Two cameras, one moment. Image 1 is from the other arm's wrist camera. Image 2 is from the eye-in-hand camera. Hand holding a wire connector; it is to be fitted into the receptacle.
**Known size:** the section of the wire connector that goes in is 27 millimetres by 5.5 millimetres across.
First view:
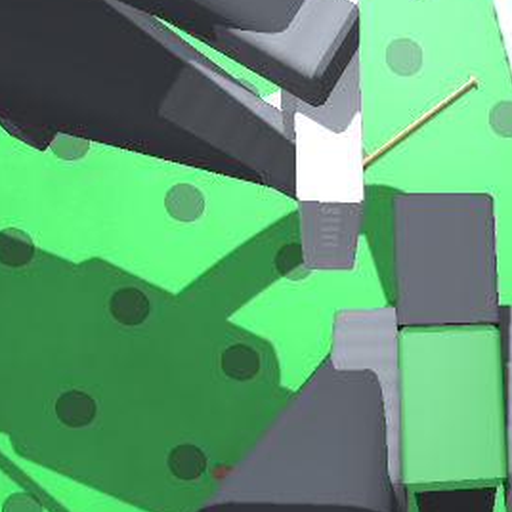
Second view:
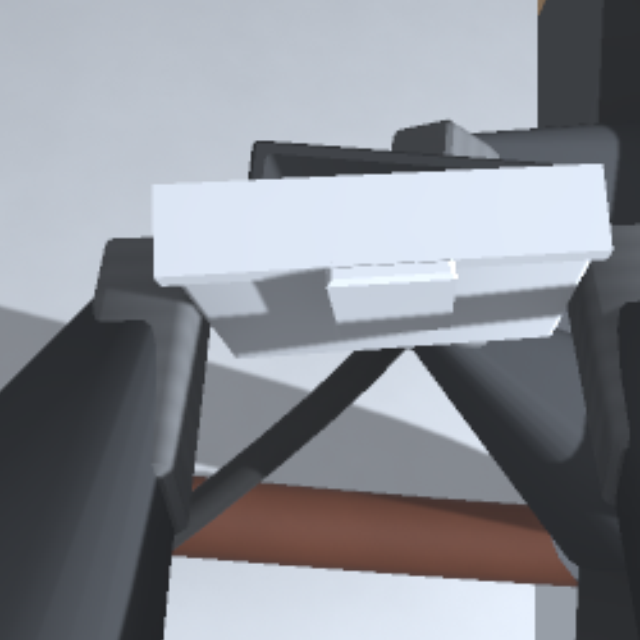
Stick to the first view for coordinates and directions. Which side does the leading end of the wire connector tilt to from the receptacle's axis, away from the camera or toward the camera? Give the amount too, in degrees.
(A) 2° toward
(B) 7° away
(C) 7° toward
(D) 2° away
D
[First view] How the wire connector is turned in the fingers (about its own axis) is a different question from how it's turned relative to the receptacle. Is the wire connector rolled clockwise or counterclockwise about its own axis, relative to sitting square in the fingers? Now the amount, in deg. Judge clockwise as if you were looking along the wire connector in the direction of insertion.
Counterclockwise, 2°
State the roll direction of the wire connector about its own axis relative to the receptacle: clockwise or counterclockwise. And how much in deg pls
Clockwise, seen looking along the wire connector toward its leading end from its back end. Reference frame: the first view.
Counterclockwise, 9°
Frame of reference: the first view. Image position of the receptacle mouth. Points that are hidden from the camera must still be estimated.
x=445, y=243
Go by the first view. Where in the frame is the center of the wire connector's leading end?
x=330, y=240
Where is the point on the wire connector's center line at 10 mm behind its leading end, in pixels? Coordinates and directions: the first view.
x=327, y=144
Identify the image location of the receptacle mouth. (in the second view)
x=417, y=195
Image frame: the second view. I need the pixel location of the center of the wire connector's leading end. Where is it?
x=395, y=317
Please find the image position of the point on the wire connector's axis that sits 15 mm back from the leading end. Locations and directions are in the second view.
x=391, y=267
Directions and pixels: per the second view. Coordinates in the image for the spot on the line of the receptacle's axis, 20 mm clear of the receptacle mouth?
x=406, y=98
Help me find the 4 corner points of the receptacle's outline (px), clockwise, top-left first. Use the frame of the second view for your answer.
x=265, y=153, x=571, y=176, x=568, y=237, x=258, y=215
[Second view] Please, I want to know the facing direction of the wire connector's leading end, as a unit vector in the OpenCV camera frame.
[-0.14, 0.24, 0.96]
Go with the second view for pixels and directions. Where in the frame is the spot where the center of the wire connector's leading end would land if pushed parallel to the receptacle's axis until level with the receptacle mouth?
x=395, y=319
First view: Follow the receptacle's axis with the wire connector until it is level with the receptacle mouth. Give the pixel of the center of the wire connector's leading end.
x=330, y=247
